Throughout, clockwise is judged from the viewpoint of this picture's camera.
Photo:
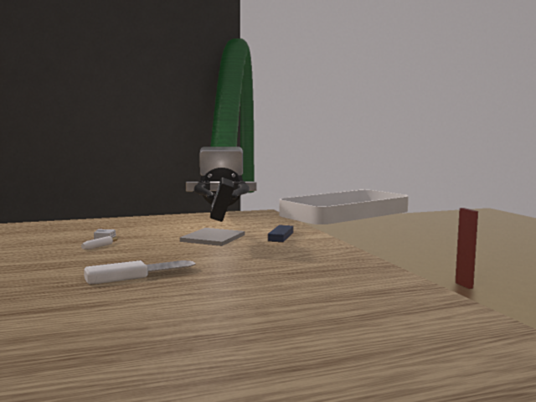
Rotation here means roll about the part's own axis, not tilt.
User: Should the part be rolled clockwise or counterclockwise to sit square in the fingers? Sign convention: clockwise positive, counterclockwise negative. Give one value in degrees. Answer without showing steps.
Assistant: -19
